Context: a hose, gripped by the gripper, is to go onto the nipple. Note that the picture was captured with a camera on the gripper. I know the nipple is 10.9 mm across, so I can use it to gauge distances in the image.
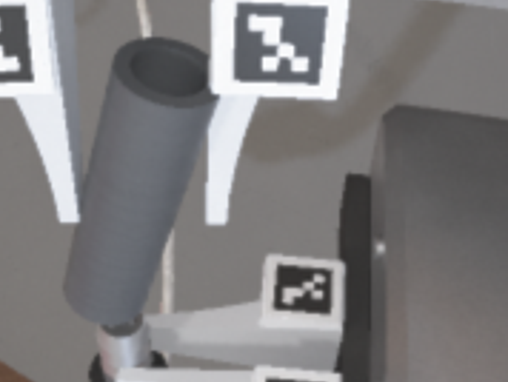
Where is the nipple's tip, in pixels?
(121,319)
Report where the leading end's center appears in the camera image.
(105,290)
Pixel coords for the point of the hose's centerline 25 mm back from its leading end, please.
(130,202)
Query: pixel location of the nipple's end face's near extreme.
(124,337)
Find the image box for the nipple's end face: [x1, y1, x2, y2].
[99, 302, 142, 337]
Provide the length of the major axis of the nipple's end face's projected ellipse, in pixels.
43
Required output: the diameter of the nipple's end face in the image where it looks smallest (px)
35
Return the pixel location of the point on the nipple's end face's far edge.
(118,302)
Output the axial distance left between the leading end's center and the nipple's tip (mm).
7.9
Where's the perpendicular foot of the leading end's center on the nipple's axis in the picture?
(118,295)
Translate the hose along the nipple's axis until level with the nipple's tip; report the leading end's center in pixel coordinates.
(109,315)
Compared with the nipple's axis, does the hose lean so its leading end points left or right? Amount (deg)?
14 deg left
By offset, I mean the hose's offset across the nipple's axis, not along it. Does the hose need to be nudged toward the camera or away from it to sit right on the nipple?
Toward it
